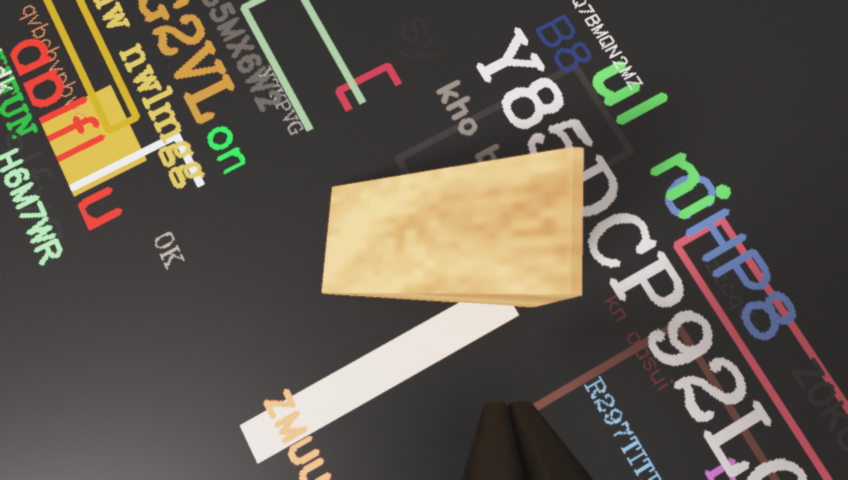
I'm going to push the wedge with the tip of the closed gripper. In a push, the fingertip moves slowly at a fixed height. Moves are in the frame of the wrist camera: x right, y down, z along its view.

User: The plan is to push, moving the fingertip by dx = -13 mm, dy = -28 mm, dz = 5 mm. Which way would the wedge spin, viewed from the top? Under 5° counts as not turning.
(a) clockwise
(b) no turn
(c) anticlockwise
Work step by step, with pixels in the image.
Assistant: The push goes from [506, 415] to [442, 277].
In the image, it goes mostly up.
The center of mass is at [465, 239]. Projected to the push's height, it's at [469, 232].
The push's line passes left of the center of mass.
Pushing up, left of the center of mass, turns it clockwise.
Answer: a
